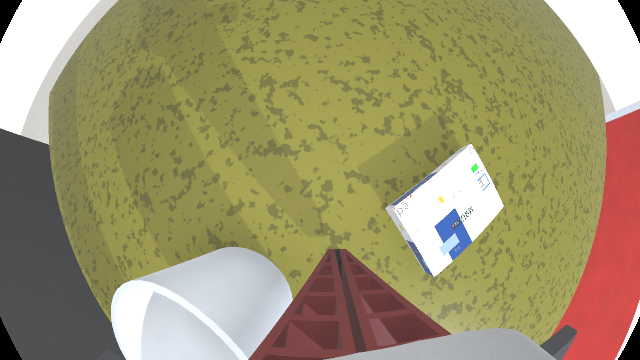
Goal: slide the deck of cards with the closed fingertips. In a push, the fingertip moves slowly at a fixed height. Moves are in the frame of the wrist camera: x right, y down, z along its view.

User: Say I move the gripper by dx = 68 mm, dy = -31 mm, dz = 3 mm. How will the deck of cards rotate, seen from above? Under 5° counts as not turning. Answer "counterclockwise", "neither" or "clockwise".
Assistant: clockwise
